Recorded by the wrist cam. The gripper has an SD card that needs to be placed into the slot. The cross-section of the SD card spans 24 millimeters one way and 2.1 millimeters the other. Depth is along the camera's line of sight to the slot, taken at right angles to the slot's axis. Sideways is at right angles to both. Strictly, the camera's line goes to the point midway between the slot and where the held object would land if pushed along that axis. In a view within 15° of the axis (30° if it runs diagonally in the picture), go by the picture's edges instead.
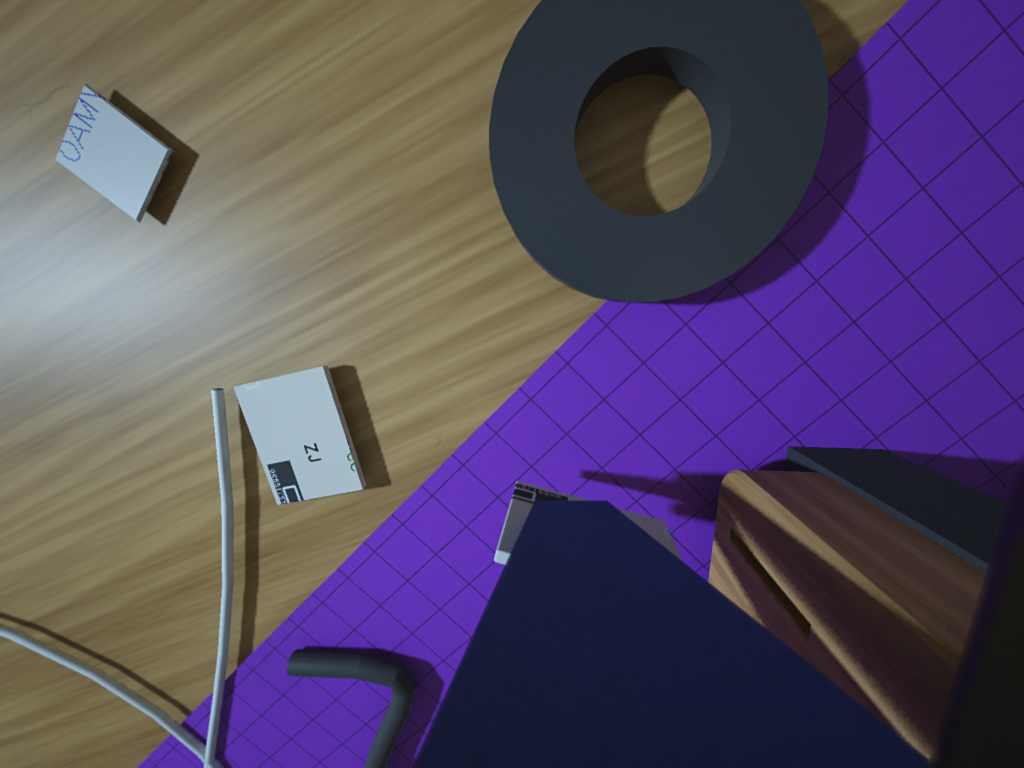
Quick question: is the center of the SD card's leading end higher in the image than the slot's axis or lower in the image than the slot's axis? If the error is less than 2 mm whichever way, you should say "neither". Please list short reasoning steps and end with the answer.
Leading end at (680, 563), slot at (760, 573)
Gap along the axis ≈ 13.6 mm
Pushed straight in, it lands at (760, 567)
Its miss has a component of 5.5 px toward the top of the picture
Scale that way ≈ 6.48 px/mm
Offset = 5.5 / 6.48 = 0.8 mm
Final answer: neither

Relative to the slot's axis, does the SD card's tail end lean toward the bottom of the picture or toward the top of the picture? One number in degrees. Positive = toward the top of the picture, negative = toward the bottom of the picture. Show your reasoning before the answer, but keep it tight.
Leading end at (680, 563)
30 mm back along its center line: (517, 517)
If it were straight, that would be at (512, 553)
The difference has a component of 35.4 px toward the top of the picture
At about 5.79 px/mm, that's 35.4 / 5.79 = 6.1 mm
Its tail end leans asin(6.1 / 30) = 12° that way, so its leading end points toward the bottom of the picture
Final answer: +12
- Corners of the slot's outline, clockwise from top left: (729, 526), (809, 624), (806, 639), (727, 537)
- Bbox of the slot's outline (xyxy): [727, 526, 809, 639]
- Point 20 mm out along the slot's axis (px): (643, 566)
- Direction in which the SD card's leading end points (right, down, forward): [0.97, 0.24, -0.09]
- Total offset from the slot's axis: 0.9 mm
